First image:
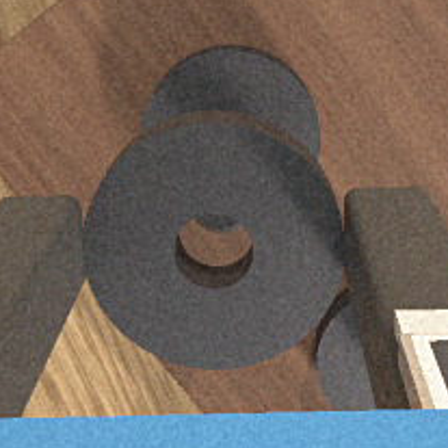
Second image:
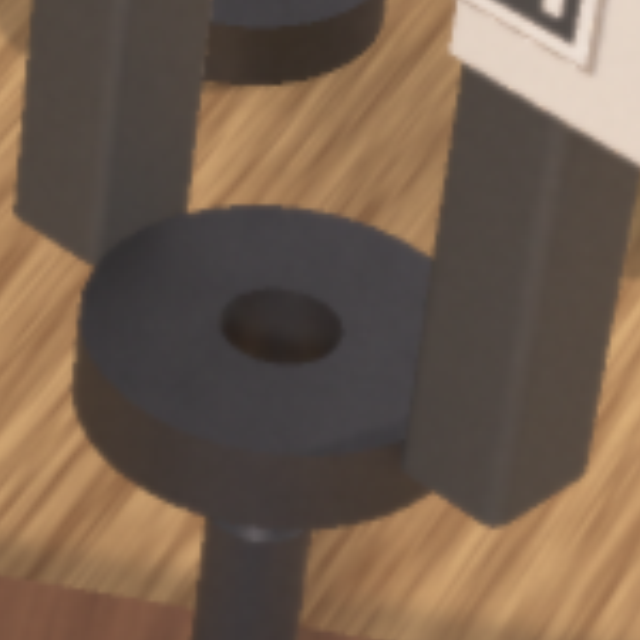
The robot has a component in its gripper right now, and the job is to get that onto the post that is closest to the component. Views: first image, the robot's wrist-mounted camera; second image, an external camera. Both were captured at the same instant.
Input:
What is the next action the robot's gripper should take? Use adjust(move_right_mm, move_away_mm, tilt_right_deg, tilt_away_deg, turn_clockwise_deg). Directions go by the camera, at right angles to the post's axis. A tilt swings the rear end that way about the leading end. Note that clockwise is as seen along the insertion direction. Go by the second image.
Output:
adjust(0.2, 0.1, 0, 0, 0)
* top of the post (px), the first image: (220, 206)
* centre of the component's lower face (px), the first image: (216, 231)
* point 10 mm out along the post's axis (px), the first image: (218, 224)
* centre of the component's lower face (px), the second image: (271, 402)
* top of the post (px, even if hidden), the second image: (261, 496)
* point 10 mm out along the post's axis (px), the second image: (270, 423)
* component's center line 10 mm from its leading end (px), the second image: (280, 327)
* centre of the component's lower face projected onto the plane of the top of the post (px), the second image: (259, 496)
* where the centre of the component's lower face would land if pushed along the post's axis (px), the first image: (220, 207)
